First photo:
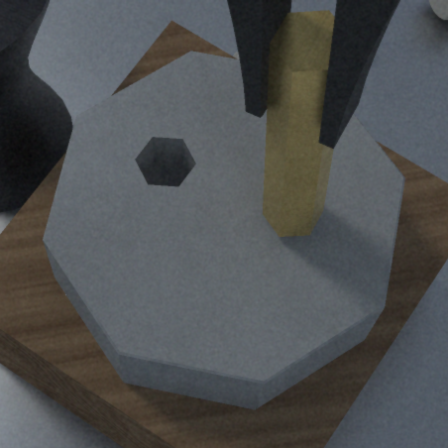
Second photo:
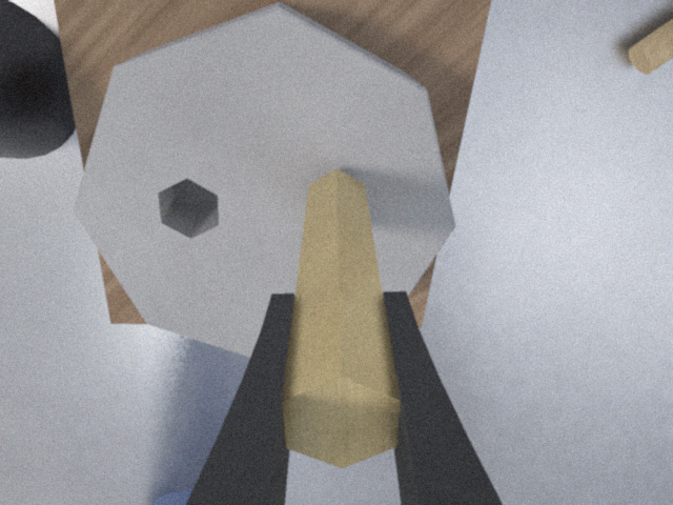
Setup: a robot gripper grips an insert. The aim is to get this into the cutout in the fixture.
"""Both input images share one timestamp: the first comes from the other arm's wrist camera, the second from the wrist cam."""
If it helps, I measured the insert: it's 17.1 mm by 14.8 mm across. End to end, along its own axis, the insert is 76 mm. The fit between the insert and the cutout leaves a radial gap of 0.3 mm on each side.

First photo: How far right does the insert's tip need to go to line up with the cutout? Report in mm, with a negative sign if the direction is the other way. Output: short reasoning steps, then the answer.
Leading end at x=292, y=212, cutout at x=165, y=161
Gap along the axis ≈ 2.7 mm
Pushed straight in, it lands at x=291, y=216
Its miss has a component of 131.8 px right
Scale that way ≈ 3.48 px/mm
Offset = 131.8 / 3.48 = 37.9 mm
Answer: -37.9

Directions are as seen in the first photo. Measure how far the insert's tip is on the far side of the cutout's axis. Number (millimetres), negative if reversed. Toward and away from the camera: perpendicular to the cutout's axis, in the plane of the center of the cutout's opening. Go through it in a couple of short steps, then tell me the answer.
The first photo: leading end at x=292, y=212, cutout at x=165, y=161
The second photo: leading end at x=337, y=198, cutout at x=189, y=209
Let g be the gap along the axis, d the offset away from the first photo's camera, and s the offset to the right in the first photo
s ≈ 37.9 mm
In the first photo it looks -14.6 mm out along the axis: 0.47 g + 0.87 d - 0.12 s = -14.6
In the second photo it looks -18.1 mm out along the axis: 0.45 g - 0.56 d - 0.7 s = -18.1
Solving: g = 2.6 mm, d = -13.0 mm
Answer: -13.0

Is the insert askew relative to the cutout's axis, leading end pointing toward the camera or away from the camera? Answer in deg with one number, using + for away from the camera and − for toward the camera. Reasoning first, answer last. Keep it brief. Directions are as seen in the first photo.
If it were straight, the insert would be seen about 26° from end-on
It's seen about 28° from end-on
Its rear end leans 28 - 26 = 2° away from the camera, so its leading end points toward the camera
Answer: -2

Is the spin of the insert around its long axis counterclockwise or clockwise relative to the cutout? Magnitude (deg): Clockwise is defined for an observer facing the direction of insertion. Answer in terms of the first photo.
Counterclockwise, 6°

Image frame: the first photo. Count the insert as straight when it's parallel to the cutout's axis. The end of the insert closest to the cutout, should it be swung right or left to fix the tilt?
It should be swung left.
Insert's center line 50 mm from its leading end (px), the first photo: x=303, y=111
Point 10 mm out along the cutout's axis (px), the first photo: x=165, y=144
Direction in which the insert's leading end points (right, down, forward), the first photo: [0.07, 0.33, 0.94]
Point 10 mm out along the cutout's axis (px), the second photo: x=182, y=225
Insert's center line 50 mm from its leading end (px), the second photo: x=339, y=307
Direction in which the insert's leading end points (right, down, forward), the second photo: [0.00, -0.48, 0.88]
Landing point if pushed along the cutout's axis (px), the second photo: x=336, y=195
